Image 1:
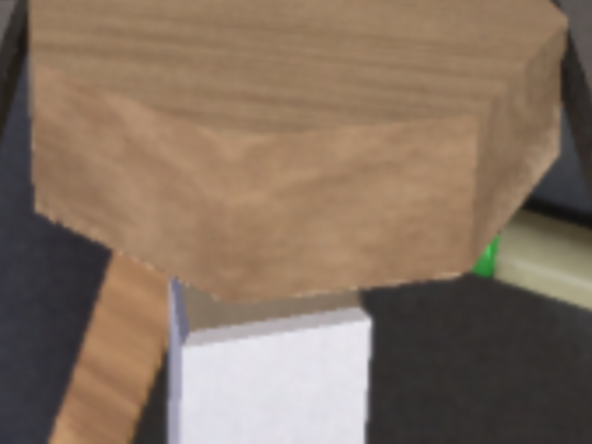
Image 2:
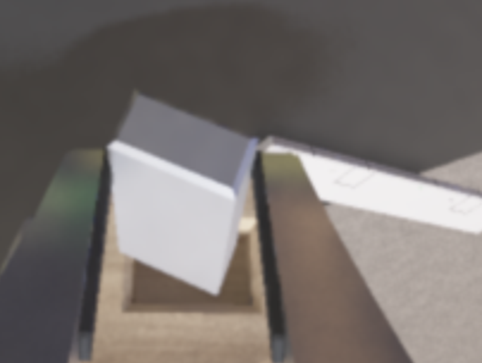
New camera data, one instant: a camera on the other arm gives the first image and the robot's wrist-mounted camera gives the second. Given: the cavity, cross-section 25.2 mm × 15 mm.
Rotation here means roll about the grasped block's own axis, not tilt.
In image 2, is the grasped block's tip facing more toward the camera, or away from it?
away
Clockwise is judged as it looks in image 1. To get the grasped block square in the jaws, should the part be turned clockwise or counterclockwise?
clockwise
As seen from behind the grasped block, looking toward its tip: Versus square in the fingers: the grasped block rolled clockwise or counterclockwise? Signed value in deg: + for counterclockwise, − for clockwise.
-22
